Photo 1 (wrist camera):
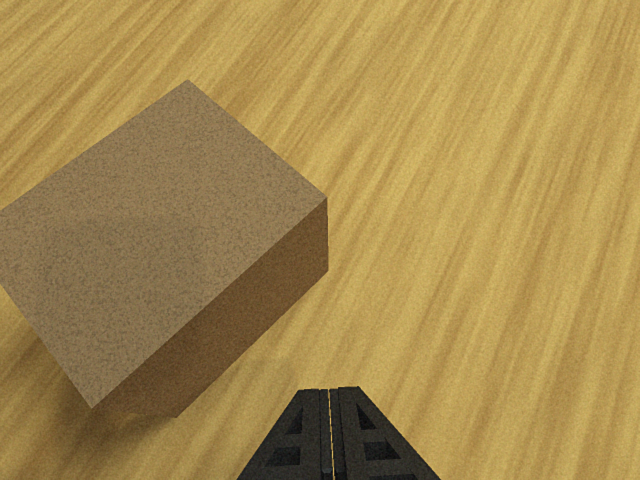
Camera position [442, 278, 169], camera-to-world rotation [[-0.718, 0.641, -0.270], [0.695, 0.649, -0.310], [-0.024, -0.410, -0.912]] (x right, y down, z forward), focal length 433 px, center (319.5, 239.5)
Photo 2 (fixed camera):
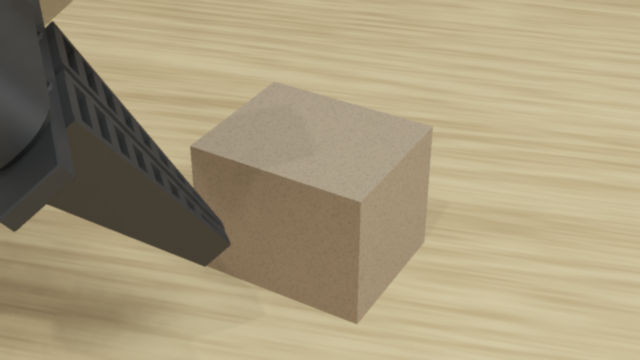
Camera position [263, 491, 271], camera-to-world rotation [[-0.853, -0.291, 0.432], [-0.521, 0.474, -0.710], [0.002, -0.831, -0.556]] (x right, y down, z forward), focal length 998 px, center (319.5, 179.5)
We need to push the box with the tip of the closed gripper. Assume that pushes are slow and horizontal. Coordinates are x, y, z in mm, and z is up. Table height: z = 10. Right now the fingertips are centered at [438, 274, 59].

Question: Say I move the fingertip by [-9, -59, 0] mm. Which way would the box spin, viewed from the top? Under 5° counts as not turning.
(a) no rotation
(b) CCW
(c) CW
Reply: b

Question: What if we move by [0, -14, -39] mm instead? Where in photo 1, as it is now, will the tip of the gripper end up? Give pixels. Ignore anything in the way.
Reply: [300, 384]

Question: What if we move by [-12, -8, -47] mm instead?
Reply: [338, 373]
